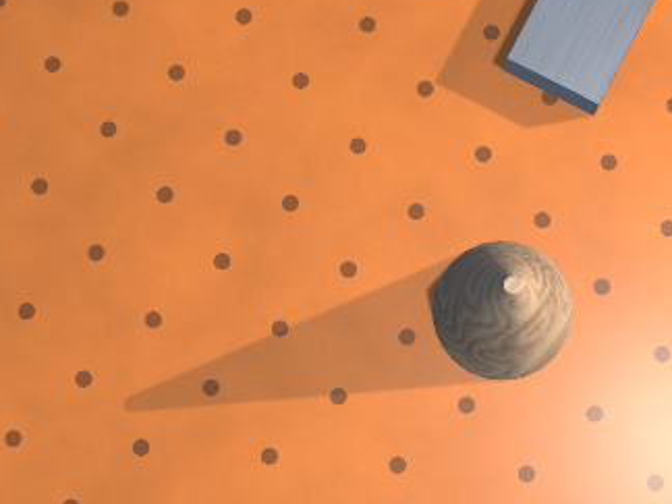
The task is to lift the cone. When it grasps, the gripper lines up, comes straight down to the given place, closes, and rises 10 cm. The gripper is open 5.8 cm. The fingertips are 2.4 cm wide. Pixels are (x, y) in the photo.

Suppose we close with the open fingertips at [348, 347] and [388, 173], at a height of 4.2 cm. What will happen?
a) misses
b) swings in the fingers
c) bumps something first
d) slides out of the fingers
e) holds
a
